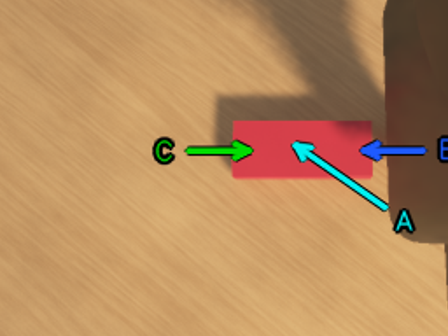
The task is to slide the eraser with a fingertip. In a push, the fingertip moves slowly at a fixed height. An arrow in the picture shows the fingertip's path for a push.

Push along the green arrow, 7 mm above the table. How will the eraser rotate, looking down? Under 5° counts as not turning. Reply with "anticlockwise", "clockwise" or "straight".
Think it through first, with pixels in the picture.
The push goes from (188, 150) to (248, 150).
In the picture, it goes mostly right.
The center of mass is at (302, 150).
The push's line passes through the center of mass.
Pushing right, through the center of mass, slides it with almost no turn.
Answer: straight
